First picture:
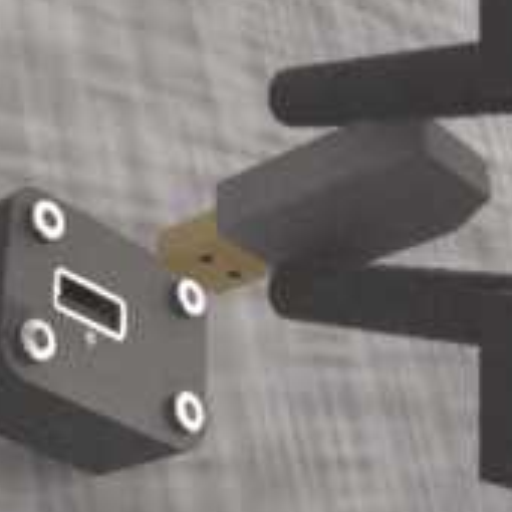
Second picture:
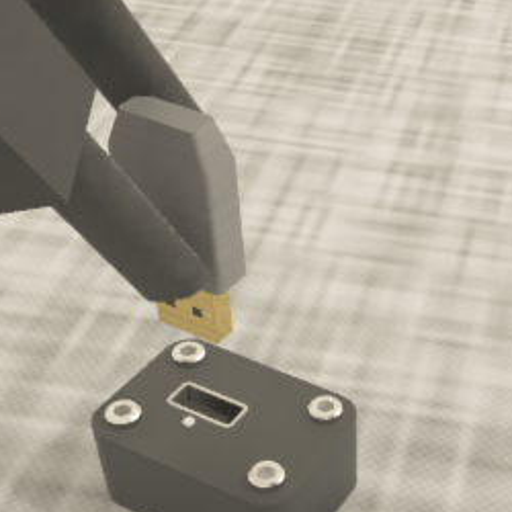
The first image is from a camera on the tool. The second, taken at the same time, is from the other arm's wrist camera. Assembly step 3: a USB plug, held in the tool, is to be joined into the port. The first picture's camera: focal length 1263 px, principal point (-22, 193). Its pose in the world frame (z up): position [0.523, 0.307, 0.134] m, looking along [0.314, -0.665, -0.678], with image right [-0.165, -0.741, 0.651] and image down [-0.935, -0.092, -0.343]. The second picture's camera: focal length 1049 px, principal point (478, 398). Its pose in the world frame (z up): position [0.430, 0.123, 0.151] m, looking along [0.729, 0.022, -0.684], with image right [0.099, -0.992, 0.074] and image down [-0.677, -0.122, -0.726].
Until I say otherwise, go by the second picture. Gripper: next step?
It's lined up and straight, so slide it straight in.

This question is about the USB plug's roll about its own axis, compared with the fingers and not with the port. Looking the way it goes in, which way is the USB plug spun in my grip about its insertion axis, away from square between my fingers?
Clockwise

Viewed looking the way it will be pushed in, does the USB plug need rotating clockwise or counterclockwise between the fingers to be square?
counterclockwise
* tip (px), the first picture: (186, 264)
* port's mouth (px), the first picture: (90, 304)
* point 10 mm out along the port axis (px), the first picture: (142, 283)
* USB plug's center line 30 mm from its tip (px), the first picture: (384, 185)
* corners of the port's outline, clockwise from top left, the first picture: (59, 271), (121, 304), (120, 336), (57, 304)
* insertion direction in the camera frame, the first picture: [-0.65, 0.34, 0.68]
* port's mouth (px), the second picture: (207, 404)
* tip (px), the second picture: (196, 326)
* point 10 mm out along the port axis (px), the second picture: (201, 362)
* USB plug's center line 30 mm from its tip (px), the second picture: (174, 170)
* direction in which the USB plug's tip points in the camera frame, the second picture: [-0.07, 0.73, 0.68]
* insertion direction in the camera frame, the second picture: [-0.07, 0.73, 0.68]
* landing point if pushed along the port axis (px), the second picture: (207, 404)
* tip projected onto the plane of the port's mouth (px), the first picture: (89, 303)

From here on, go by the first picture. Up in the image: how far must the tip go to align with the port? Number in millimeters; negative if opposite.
-0.1
